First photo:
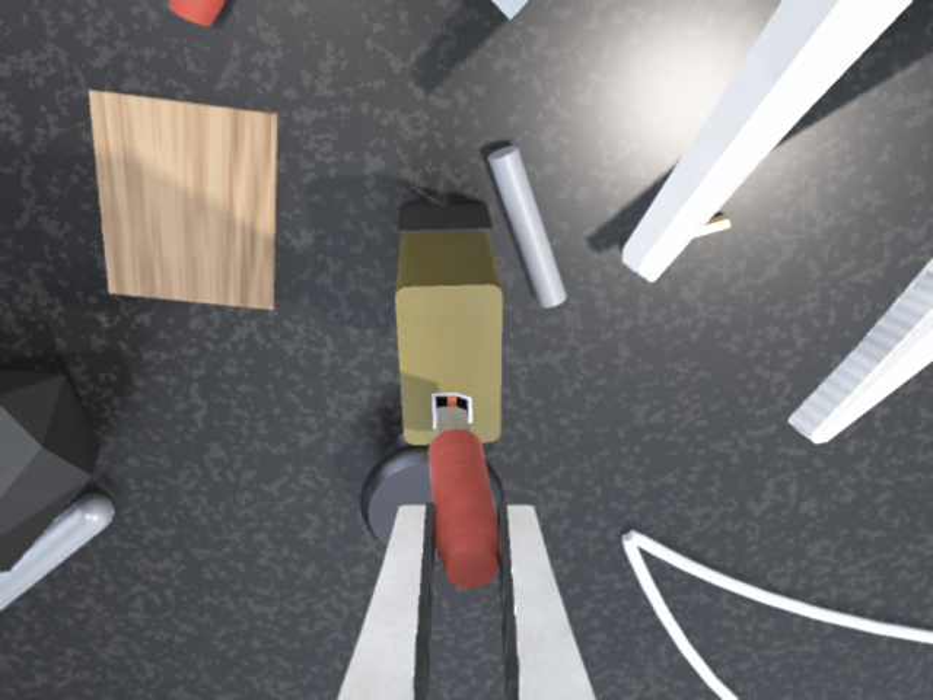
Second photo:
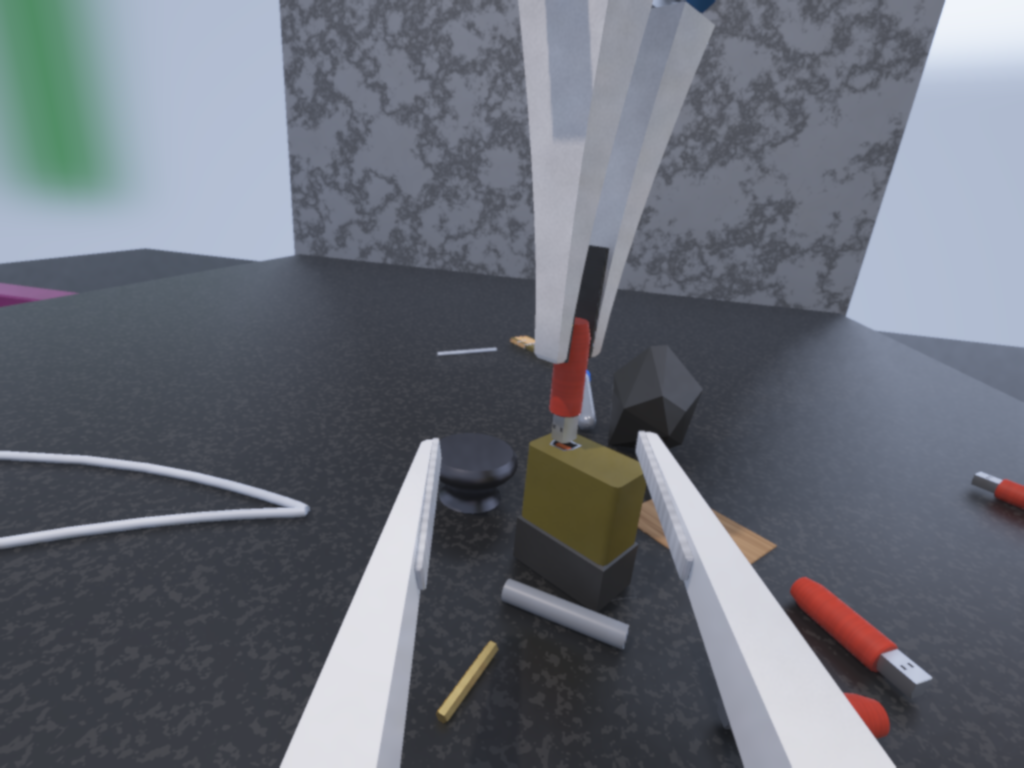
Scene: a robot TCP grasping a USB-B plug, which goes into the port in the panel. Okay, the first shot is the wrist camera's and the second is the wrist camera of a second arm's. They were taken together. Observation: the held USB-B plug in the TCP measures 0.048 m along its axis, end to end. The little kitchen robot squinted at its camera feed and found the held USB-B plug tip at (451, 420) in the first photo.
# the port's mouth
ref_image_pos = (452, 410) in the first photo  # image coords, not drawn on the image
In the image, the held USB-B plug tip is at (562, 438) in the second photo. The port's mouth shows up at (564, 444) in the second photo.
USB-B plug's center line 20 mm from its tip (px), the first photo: (458, 472)
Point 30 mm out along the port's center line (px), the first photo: (456, 492)
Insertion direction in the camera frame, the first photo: [-0.05, -0.49, 0.87]
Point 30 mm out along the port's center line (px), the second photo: (573, 373)
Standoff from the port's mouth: 2.1 mm
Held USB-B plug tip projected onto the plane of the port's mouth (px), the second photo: (561, 442)
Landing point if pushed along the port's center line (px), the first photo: (451, 415)
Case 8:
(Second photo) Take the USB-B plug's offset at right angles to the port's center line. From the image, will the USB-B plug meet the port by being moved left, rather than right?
No
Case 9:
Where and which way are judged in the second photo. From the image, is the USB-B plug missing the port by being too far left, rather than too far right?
Yes
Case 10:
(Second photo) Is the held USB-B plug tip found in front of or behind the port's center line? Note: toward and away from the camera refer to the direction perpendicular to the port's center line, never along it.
Behind
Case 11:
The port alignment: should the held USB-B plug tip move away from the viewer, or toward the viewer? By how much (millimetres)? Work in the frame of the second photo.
1.0 mm toward
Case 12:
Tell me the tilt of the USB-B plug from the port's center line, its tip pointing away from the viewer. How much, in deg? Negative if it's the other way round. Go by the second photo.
+3
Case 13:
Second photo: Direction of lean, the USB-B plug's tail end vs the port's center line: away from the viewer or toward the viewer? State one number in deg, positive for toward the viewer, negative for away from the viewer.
+3
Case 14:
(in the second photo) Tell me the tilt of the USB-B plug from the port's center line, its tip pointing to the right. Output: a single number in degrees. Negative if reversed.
+1
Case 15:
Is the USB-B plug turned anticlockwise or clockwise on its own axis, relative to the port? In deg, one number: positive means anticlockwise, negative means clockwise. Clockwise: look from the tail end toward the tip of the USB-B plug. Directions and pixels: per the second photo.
-1
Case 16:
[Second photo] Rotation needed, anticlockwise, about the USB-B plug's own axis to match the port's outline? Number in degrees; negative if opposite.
+1
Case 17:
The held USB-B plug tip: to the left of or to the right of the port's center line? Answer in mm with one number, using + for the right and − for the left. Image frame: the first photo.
-0.3
